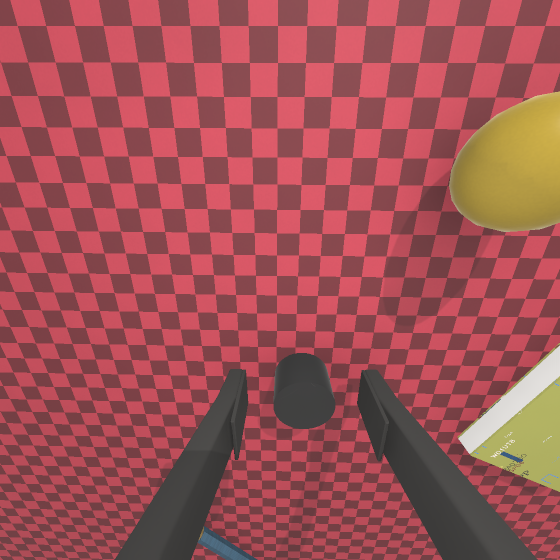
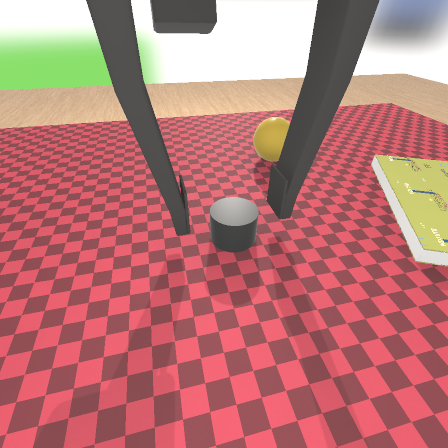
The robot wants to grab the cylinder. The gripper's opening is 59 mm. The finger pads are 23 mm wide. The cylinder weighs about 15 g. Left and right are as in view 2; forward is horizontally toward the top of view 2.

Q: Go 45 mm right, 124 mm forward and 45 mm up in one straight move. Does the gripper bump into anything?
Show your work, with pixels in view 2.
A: Path of the gripper's tip: (231, 216) to (278, 96)
Height above the table: 14 mm to 59 mm
Nothing is in the way.
Answer: No
